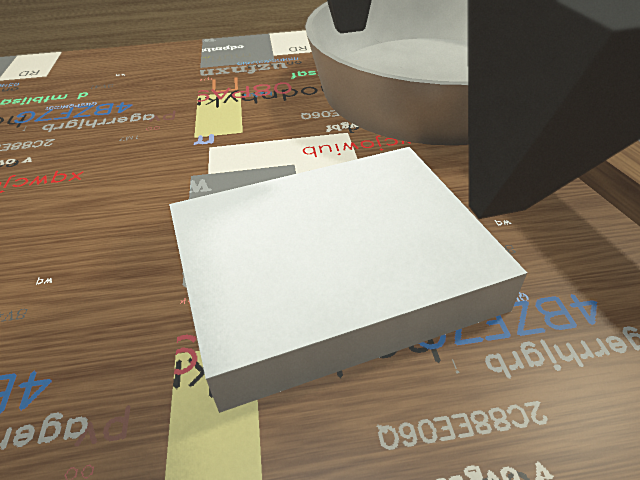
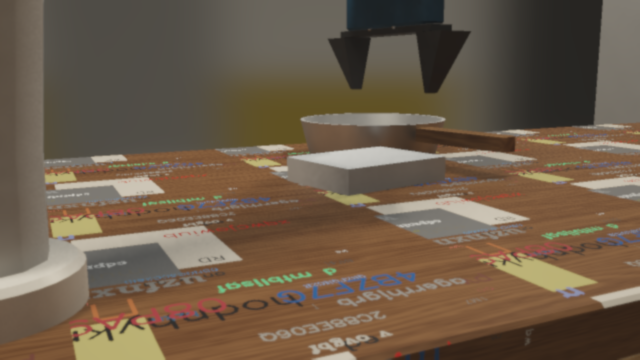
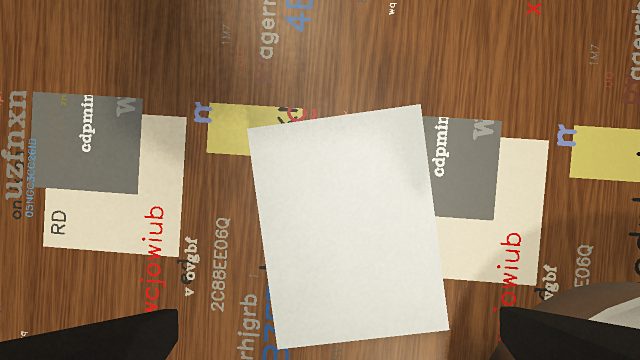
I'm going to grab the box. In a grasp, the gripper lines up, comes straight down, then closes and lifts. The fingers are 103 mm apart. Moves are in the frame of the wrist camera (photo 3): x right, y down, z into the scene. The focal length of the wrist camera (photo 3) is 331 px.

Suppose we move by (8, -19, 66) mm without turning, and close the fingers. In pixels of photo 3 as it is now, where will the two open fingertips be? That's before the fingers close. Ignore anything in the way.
(248, 233) and (446, 229)

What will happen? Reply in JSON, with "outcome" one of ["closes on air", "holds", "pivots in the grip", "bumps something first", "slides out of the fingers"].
{"outcome": "holds"}
